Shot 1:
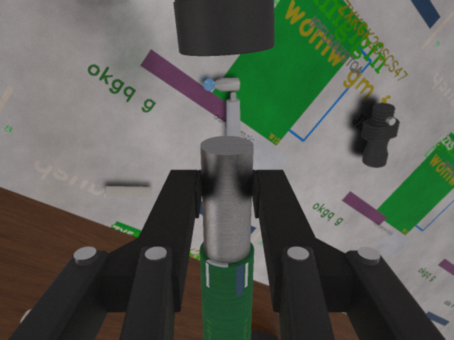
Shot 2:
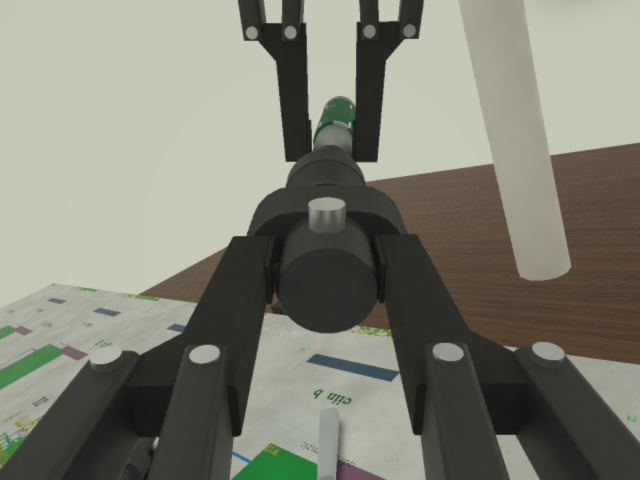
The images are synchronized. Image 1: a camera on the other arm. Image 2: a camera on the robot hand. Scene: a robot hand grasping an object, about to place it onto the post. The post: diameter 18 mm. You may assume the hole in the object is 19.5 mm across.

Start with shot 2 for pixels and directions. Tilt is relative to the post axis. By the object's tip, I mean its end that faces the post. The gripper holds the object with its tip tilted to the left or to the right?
The tip is tilted to the left.

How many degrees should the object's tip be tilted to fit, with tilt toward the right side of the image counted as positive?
3.7°
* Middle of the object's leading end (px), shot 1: (226,49)
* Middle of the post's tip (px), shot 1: (227,144)
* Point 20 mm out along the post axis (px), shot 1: (227,85)
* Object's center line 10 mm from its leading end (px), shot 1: (224,12)
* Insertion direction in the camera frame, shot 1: [0.00, 0.90, 0.43]
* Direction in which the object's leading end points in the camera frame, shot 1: [0.07, 0.90, 0.42]
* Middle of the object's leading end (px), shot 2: (325,188)
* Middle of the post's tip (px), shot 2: (330,166)
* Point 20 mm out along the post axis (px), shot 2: (327,180)
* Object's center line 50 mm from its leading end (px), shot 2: (327,247)
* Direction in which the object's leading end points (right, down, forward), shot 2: [0.00, -0.41, 0.91]
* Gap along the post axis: 30.8 mm
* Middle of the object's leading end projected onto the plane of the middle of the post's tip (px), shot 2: (330,165)
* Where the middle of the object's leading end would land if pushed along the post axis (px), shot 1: (226,145)
